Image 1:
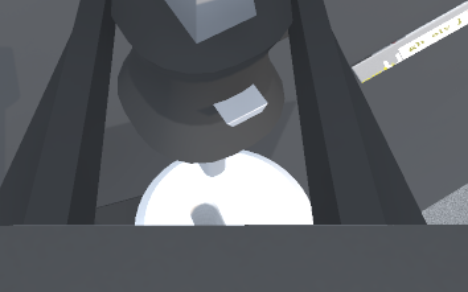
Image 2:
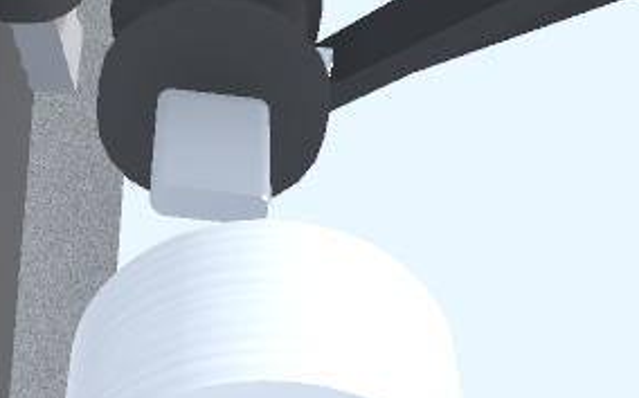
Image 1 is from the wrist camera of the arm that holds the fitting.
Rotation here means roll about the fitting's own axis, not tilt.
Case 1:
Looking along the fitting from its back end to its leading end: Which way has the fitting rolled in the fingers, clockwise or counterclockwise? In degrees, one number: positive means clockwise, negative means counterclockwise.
-30
